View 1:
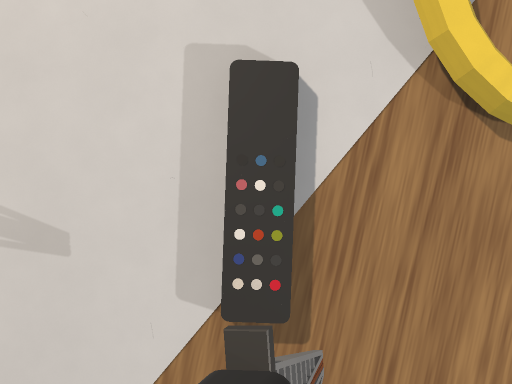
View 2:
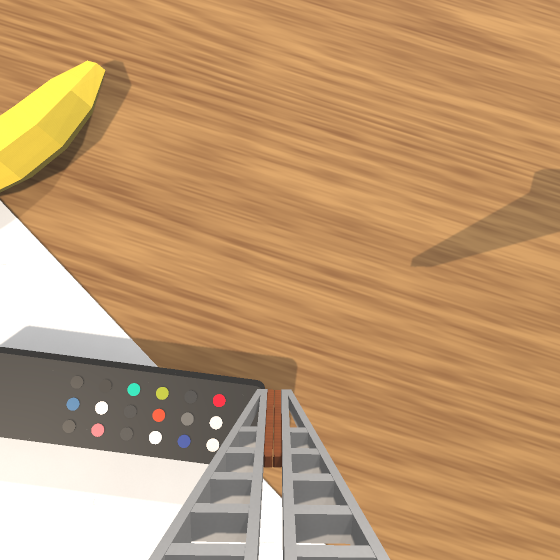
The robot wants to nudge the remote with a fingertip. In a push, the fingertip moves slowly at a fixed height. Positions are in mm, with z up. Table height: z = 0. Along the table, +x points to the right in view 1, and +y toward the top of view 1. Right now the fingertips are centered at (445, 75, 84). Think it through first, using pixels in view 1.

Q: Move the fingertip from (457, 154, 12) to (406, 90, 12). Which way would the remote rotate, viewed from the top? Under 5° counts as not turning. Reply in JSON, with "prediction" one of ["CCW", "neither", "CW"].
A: Center of mass: (259, 191)
Path: (325, 207) to (247, 305)
Looking along the push, its line passes 40 mm left of the center of mass.
Pushing on the left turns it clockwise.
Answer: {"prediction": "CW"}
